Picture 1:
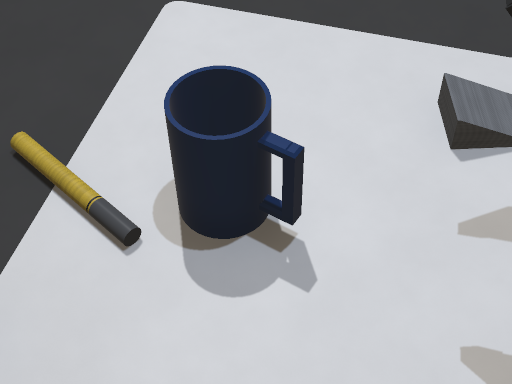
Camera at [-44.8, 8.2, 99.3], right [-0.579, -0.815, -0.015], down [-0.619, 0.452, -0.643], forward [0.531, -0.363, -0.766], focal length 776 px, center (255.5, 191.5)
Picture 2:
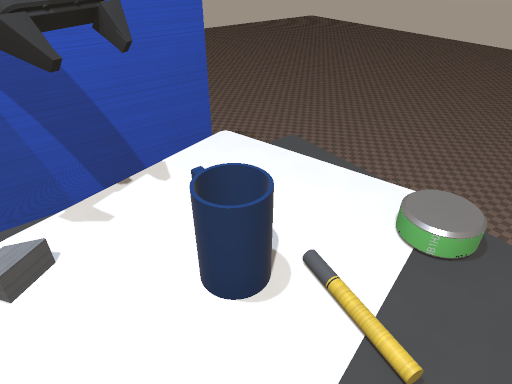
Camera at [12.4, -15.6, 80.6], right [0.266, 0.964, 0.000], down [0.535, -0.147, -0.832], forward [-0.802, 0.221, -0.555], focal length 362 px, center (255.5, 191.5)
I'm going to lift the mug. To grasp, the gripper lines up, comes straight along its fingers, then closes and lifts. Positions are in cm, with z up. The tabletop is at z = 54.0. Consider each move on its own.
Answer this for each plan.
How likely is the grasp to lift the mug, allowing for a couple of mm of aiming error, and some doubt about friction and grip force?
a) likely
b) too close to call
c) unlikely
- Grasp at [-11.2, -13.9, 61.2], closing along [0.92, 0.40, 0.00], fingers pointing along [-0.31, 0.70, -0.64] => c
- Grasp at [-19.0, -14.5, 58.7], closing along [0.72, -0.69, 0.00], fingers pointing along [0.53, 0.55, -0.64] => c
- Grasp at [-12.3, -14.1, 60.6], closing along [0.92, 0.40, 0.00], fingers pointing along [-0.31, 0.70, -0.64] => c
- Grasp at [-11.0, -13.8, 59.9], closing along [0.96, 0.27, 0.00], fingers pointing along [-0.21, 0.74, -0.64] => c
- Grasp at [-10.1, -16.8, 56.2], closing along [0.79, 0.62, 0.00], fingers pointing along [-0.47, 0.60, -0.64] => c
